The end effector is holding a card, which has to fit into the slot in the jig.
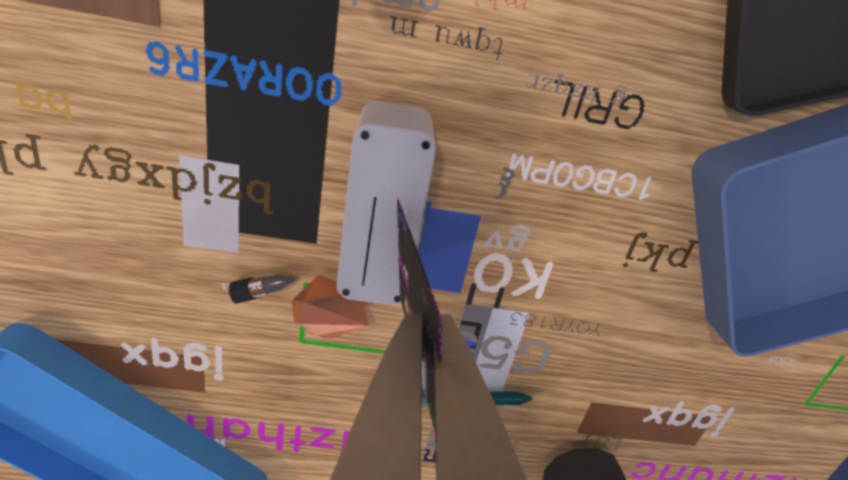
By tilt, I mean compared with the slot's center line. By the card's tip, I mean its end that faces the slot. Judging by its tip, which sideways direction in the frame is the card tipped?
Left
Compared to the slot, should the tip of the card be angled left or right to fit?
Right.
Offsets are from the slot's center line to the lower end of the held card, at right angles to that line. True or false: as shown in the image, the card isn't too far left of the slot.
True
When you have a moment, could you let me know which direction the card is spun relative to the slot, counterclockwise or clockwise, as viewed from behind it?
Counterclockwise
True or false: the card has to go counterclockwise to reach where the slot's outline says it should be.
False.
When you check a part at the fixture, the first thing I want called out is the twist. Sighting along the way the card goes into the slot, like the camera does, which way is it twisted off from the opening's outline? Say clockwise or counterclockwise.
counterclockwise
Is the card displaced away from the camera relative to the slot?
No
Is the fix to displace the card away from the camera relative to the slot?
Yes
